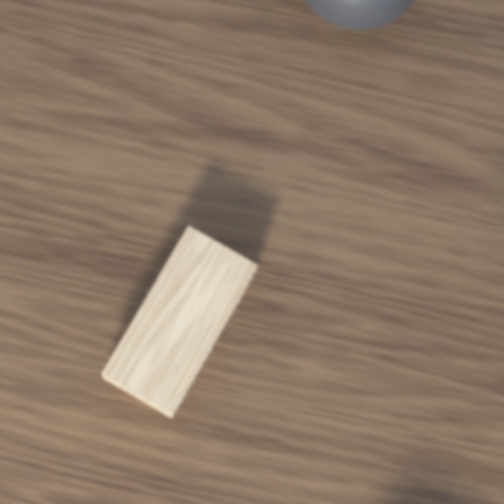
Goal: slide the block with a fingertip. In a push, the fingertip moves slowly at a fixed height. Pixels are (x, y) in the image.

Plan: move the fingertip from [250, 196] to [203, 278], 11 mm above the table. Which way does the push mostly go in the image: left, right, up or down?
down

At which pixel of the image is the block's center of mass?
[180, 322]

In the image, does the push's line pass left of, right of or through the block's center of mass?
Through it

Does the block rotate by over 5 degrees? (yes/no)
no
